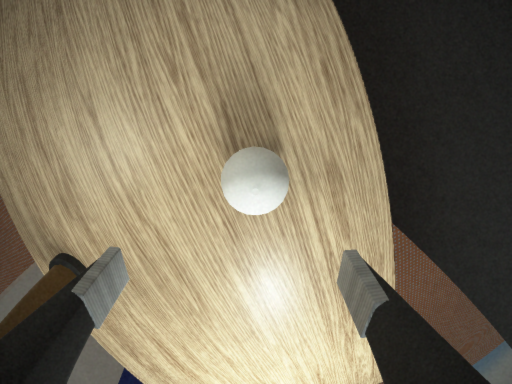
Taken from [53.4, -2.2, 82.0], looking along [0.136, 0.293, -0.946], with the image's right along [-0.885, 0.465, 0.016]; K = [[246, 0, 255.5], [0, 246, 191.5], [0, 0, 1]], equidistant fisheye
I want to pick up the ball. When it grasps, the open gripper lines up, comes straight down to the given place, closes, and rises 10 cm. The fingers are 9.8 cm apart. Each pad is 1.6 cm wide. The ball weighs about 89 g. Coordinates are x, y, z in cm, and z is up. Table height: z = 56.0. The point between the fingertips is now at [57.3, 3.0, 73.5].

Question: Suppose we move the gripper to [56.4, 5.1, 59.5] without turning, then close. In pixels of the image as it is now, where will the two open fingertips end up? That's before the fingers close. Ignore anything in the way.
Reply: [209, 193] and [309, 193]

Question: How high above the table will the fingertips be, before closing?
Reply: 3.5 cm

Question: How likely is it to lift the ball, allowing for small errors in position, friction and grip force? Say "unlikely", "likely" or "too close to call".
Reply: likely

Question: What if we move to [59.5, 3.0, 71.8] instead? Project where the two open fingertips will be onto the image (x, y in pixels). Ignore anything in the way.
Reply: [113, 258] and [290, 265]

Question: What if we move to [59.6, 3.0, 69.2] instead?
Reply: [131, 236] and [283, 240]

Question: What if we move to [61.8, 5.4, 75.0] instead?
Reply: [95, 333] and [274, 353]

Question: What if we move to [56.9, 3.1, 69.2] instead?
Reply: [162, 222] and [323, 223]

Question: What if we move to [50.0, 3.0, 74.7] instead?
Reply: [268, 206] and [476, 202]

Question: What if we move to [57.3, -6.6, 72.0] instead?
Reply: [48, 90] and [236, 61]
